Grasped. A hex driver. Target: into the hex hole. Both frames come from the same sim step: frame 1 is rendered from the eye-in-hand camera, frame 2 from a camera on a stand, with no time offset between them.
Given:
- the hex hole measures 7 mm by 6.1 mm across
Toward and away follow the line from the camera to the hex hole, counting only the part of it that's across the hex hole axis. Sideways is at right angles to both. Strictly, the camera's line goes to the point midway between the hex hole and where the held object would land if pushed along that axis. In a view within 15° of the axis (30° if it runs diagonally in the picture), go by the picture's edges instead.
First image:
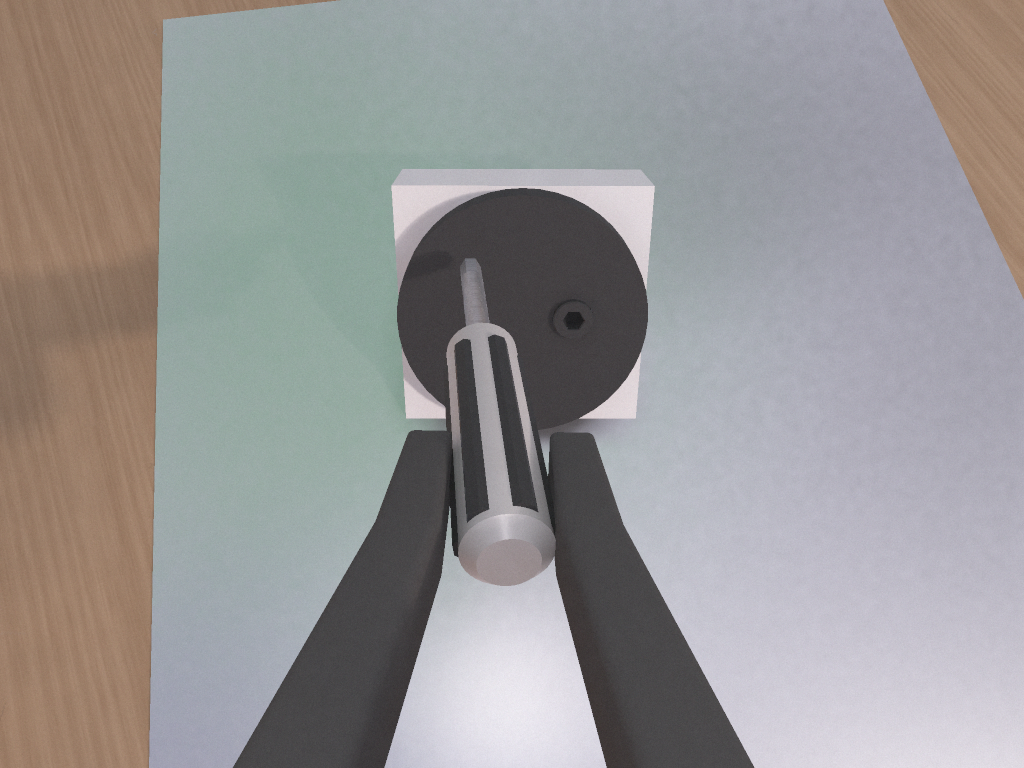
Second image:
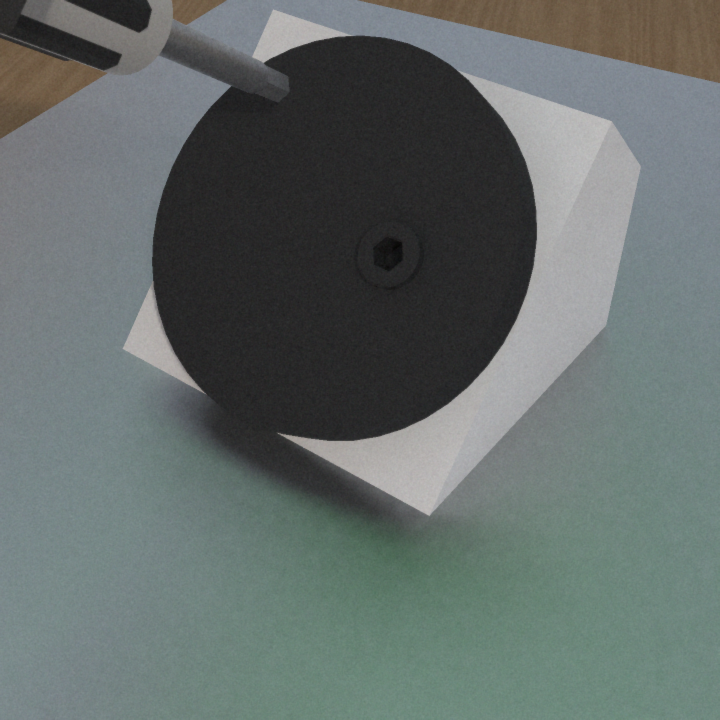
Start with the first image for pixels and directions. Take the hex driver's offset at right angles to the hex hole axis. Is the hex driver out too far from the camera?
No

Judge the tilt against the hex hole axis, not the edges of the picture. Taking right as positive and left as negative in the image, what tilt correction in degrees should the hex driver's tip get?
5°

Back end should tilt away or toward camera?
toward

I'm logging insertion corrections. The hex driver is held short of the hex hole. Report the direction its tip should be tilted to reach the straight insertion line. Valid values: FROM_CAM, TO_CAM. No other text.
FROM_CAM

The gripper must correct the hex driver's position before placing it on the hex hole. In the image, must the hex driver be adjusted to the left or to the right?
To the right

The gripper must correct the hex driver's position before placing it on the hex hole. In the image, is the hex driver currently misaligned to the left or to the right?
To the left

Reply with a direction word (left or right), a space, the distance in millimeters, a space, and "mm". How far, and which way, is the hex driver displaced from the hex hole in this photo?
left 31.7 mm
